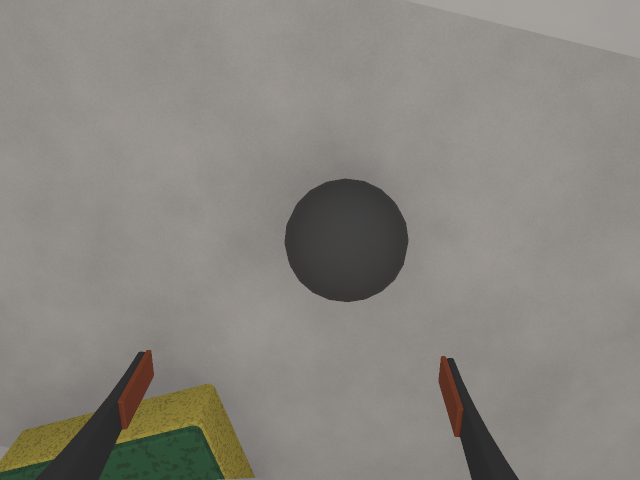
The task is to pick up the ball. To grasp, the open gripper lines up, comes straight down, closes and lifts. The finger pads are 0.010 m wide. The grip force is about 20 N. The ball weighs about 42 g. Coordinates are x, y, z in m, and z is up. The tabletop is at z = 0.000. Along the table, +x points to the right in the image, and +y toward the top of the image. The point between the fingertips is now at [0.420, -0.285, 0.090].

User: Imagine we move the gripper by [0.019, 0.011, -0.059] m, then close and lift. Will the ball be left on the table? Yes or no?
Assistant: No

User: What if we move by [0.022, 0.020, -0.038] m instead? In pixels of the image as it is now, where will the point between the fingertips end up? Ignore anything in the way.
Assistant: [358, 262]

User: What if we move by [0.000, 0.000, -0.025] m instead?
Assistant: [299, 326]
